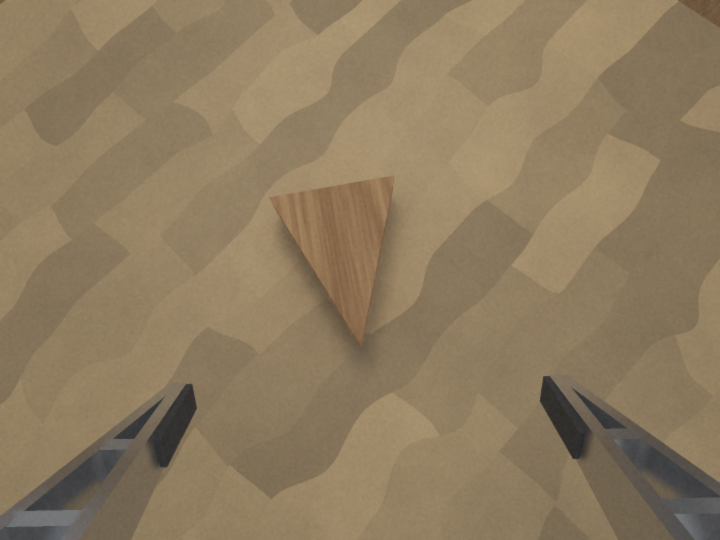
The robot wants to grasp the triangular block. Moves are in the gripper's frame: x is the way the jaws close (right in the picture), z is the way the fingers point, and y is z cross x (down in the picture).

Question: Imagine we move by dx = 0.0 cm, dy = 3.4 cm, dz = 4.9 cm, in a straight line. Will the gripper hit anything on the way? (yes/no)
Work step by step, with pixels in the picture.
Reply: Path of the gripper's tip: (367, 391) to (367, 387)
Height above the table: 9.5 cm to 3.5 cm
Nothing is in the way.
Answer: no

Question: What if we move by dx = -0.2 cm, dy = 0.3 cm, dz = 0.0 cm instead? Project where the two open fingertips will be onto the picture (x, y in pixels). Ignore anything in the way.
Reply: (191, 402) and (534, 395)

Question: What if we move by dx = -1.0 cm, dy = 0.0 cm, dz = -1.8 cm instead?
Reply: (131, 439) and (524, 431)
